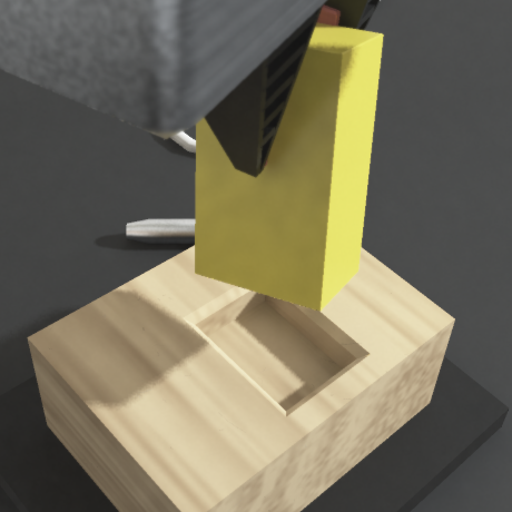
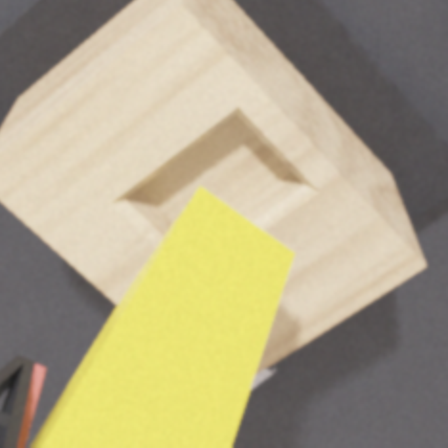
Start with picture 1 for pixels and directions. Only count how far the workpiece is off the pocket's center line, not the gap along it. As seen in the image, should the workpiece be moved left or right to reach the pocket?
Right
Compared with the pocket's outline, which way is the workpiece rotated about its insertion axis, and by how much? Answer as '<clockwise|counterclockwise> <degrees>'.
counterclockwise 19.7
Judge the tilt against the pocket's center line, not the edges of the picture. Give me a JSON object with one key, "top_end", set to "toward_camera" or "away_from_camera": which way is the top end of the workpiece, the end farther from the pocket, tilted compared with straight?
{"top_end": "away_from_camera"}
